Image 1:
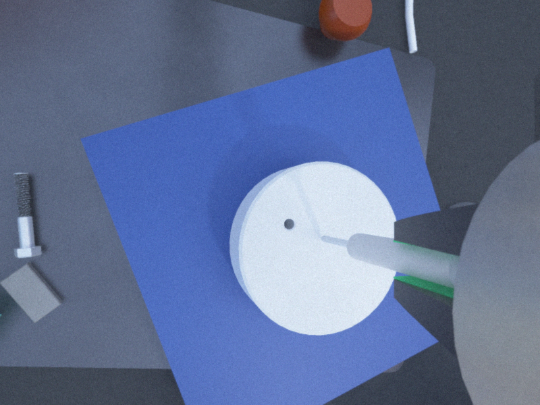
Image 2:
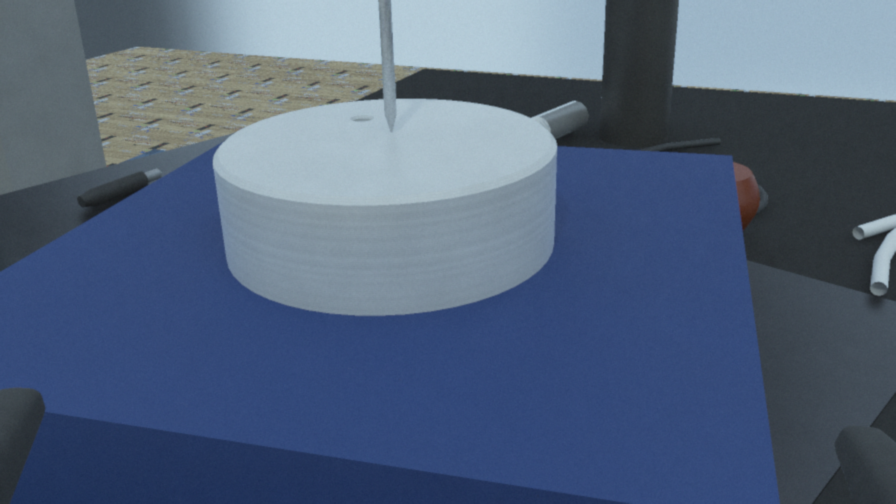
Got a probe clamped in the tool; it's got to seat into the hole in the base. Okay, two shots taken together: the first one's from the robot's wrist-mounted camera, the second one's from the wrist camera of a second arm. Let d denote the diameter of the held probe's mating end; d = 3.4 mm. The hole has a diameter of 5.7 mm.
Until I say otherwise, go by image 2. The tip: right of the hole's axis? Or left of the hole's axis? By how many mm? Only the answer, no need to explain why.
Right, 8.3 mm

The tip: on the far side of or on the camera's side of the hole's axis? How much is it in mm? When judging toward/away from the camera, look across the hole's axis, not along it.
Camera's side, 16.8 mm

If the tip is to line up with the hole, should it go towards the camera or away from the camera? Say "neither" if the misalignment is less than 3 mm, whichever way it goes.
Away

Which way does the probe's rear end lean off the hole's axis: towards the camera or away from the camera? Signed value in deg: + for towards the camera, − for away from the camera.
0
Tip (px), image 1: (320, 237)
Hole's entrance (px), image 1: (289, 224)
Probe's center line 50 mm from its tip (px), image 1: (369, 248)
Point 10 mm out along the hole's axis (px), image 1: (296, 225)
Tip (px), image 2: (391, 132)
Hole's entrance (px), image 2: (362, 118)
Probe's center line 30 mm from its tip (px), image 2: (385, 22)
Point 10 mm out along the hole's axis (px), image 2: (359, 85)
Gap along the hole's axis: 0.2 mm
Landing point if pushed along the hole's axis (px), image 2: (391, 132)
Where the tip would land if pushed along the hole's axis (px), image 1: (320, 237)

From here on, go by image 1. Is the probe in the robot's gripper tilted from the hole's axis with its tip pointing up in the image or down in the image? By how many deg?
0°

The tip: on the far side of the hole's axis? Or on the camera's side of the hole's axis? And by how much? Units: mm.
Far side, 18.3 mm

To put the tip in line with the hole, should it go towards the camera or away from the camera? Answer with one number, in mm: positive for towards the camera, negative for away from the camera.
+18.3
